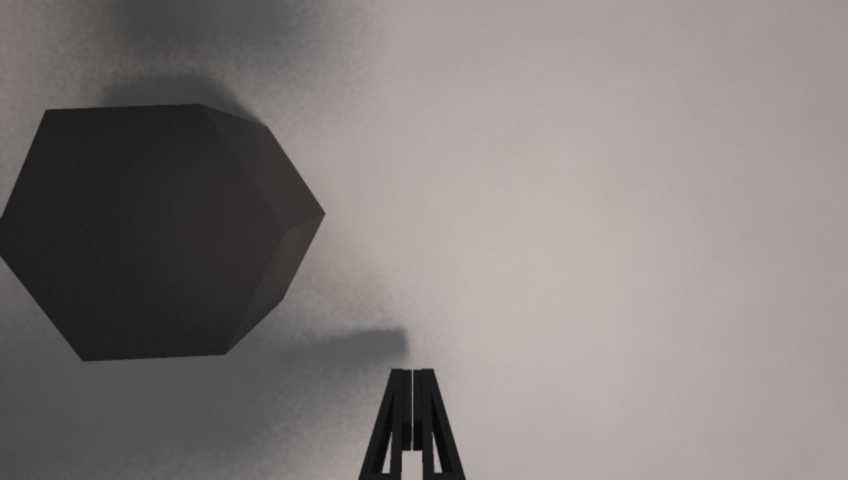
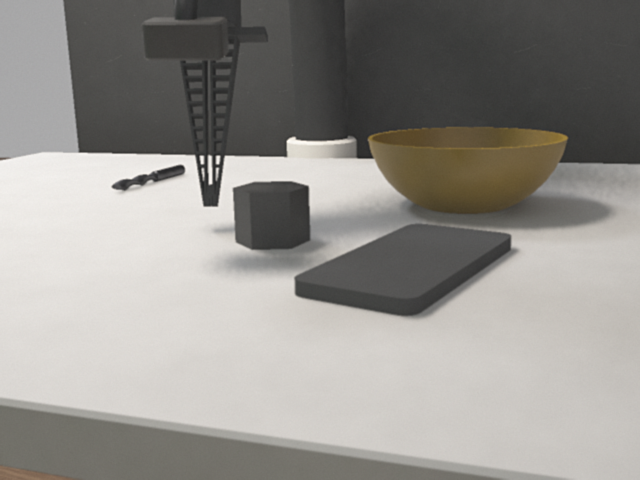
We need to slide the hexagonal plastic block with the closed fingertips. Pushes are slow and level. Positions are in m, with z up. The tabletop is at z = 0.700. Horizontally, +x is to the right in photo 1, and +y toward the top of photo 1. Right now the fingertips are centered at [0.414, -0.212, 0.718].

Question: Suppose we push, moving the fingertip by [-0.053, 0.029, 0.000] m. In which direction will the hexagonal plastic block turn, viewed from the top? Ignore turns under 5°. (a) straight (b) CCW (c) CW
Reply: c
